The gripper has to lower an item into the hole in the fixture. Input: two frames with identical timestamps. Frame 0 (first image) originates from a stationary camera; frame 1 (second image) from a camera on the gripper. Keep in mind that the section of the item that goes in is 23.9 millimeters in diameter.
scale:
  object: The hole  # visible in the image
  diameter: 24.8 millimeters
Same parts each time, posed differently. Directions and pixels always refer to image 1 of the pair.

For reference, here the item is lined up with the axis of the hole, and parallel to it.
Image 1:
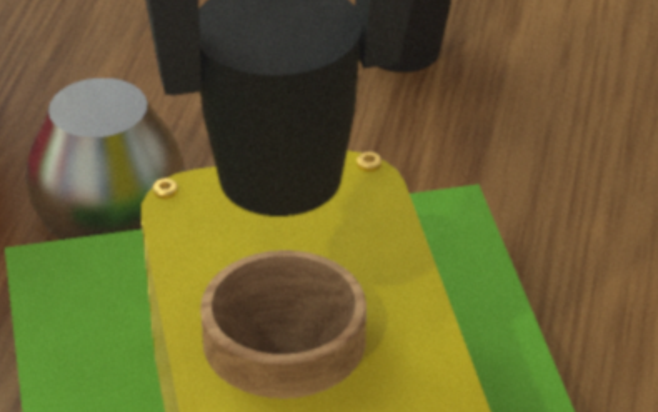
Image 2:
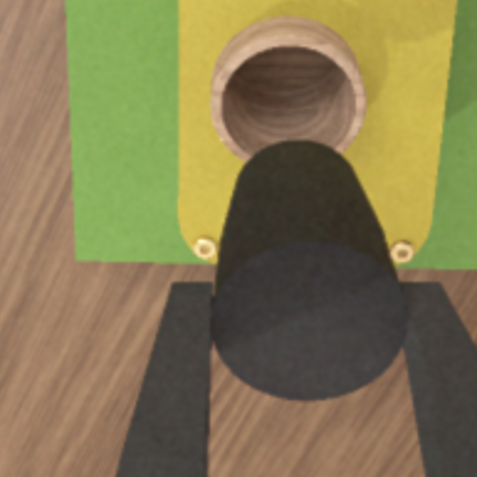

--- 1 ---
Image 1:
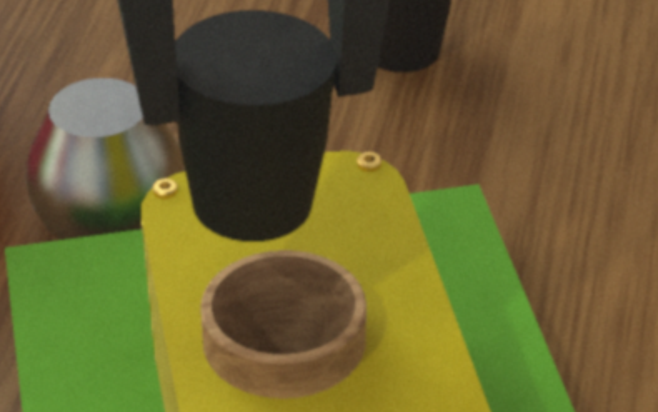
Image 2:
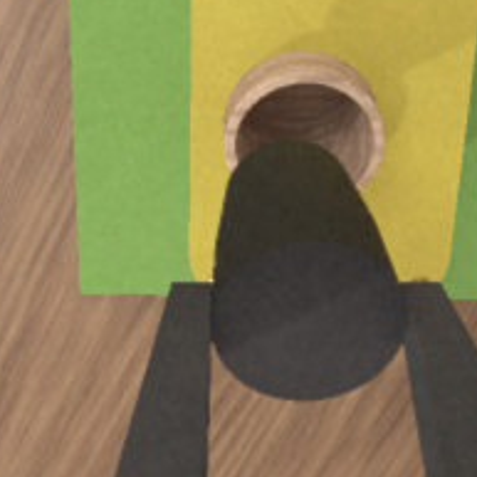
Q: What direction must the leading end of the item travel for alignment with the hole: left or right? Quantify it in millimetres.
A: Right, 5 mm
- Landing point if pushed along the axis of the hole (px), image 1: [255, 293]

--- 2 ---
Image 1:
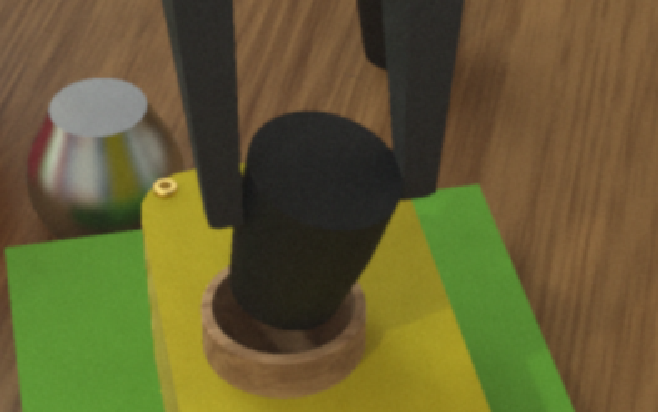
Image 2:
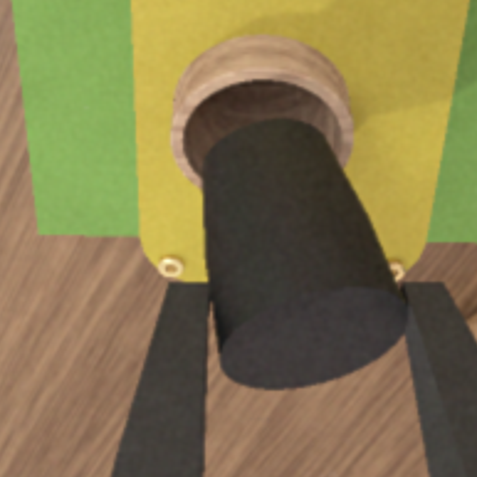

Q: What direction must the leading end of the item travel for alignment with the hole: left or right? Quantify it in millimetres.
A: 0 mm
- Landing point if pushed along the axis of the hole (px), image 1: [285, 303]

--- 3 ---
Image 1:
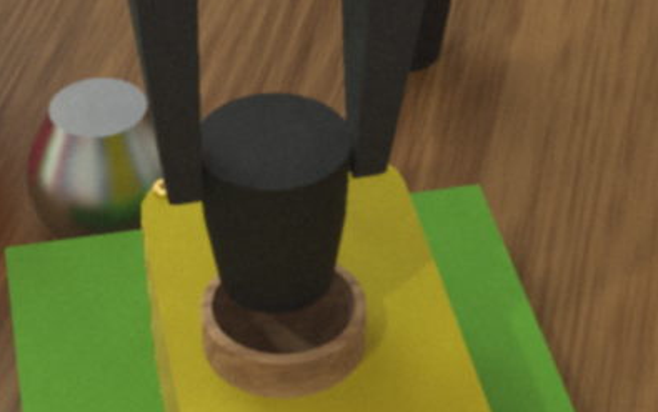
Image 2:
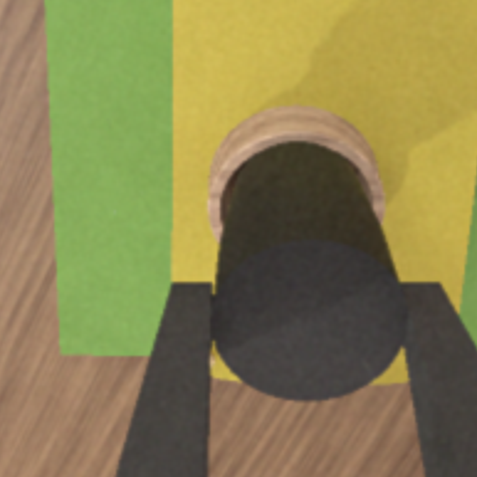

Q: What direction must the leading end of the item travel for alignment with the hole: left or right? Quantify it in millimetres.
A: Right, 1 mm
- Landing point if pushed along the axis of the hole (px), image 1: [276, 286]

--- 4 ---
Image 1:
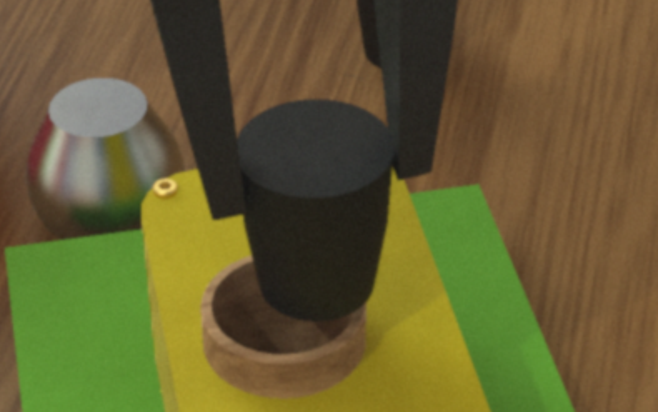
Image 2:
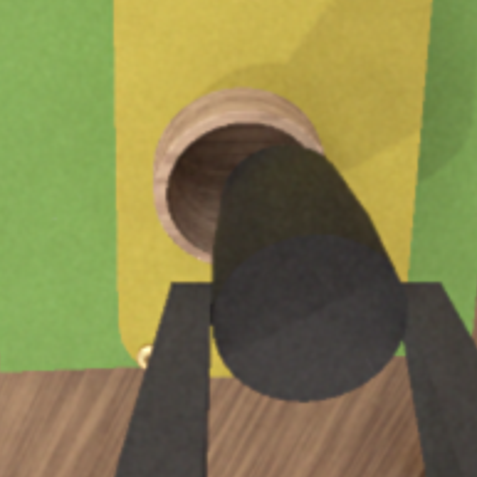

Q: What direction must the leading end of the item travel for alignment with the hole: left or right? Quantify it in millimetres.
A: Left, 6 mm
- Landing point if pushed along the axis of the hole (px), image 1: [316, 297]
